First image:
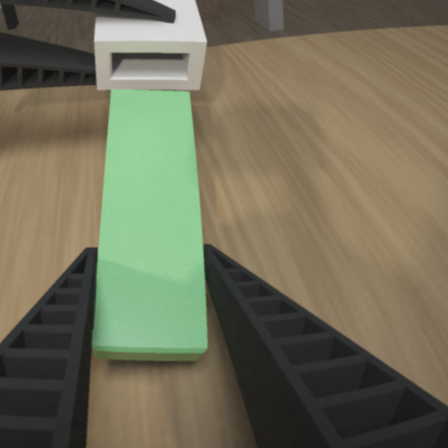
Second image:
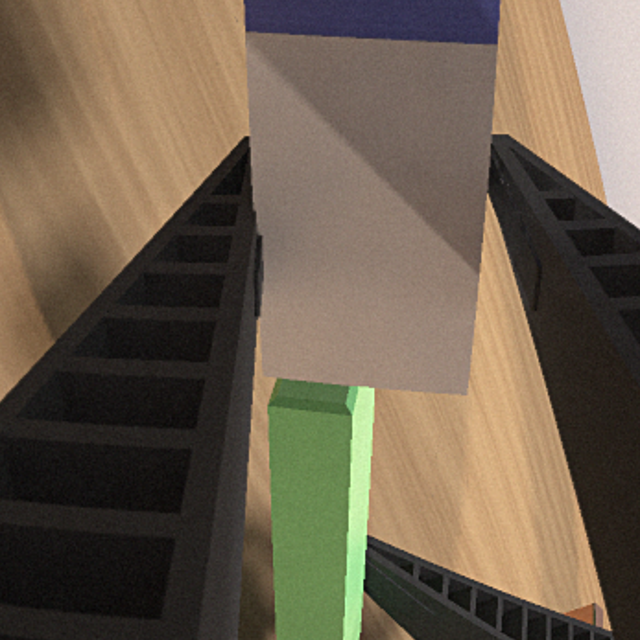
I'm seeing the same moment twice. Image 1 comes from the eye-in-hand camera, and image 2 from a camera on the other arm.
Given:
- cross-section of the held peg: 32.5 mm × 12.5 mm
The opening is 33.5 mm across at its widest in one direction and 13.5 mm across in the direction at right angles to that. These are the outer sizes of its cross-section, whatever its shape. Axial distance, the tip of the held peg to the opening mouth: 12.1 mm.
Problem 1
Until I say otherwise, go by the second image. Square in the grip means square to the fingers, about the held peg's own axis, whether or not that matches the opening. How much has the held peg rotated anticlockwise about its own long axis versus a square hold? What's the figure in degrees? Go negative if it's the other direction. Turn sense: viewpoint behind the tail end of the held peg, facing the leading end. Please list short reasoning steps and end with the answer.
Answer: Across its leading end, its midline runs from [296, 334] to [360, 341]
Square in the fingers, that would run from [296, 334] to [360, 341]
So it's rolled about 0°
Final answer: 0
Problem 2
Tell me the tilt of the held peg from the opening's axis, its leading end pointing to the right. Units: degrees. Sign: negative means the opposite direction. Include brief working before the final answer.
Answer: Leading end at [328, 338]
50 mm back along its center line: [325, 536]
If it were straight, that would be at [329, 528]
The difference has a component of 3.7 px to the left
At about 5.32 px/mm, that's 3.7 / 5.32 = 0.7 mm
Its tail end leans asin(0.7 / 50) = 1° that way, so its leading end points to the right
Final answer: 1
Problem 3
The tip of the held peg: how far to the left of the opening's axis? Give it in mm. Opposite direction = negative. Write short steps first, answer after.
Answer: Leading end at [328, 338], opening at [384, 281]
Gap along the axis ≈ 12.1 mm
Pushed straight in, it lands at [327, 278]
Its miss has a component of 56.8 px to the left
Scale that way ≈ 6.64 px/mm
Offset = 56.8 / 6.64 = 8.6 mm
Final answer: 8.6
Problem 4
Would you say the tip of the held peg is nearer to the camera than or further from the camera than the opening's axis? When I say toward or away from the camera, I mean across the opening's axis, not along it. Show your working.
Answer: The second image: leading end at [328, 338], opening at [384, 281]
The first image: leading end at [149, 99], opening at [149, 66]
Let g be the gap along the axis, d the offset away from the second image's camera, and s the offset to the right in the second image
s ≈ -8.6 mm
In the second image it looks 9.4 mm out along the axis: 0.79 g - 0.61 d - 0.02 s = 9.4
In the first image it looks -1.3 mm across the axis (right is positive): 0.97 d + 0.24 s = -1.3
Solving: g = 12.3 mm, d = 0.8 mm
Final answer: Further
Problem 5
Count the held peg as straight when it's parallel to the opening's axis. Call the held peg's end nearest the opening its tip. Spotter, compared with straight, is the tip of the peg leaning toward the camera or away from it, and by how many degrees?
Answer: Away from the camera, 2°
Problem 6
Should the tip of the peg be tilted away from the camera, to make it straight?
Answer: No
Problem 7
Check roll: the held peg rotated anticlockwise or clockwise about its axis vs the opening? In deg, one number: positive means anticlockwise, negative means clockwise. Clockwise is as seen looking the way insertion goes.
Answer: 0
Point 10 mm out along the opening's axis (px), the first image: [151, 80]
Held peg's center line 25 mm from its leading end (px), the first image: [150, 142]
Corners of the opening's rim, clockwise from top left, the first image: [110, 53], [189, 54], [186, 78], [111, 78]
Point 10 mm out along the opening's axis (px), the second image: [383, 331]
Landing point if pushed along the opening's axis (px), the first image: [148, 81]
